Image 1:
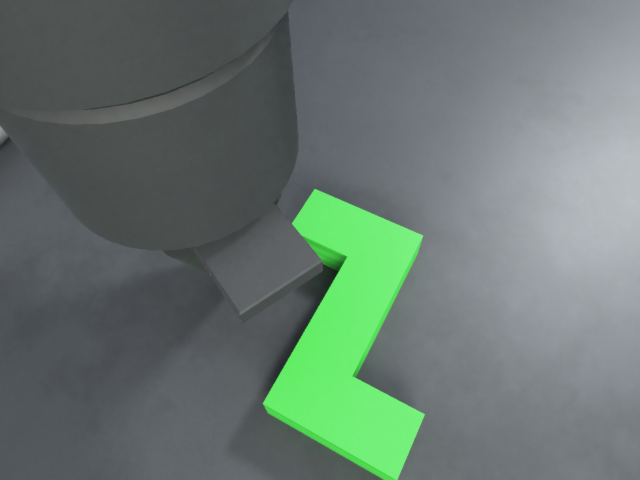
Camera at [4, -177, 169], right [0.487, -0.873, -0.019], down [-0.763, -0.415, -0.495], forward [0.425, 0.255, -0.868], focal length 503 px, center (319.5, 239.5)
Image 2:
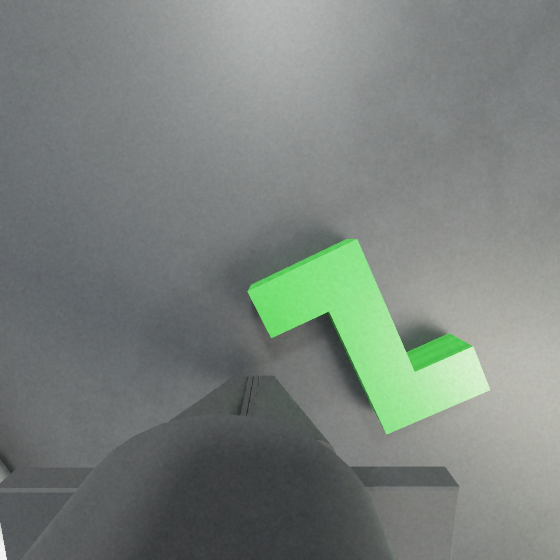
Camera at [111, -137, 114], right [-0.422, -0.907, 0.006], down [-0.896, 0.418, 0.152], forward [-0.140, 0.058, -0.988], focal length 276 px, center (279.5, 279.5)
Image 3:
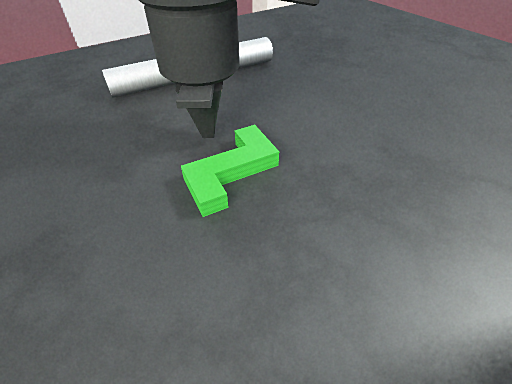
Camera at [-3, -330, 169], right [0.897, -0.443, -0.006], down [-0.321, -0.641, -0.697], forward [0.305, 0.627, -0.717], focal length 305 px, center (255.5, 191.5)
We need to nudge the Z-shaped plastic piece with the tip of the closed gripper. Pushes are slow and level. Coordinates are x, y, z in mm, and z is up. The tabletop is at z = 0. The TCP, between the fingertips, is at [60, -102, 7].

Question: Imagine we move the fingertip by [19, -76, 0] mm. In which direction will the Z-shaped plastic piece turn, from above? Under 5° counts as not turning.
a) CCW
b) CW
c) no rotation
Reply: b
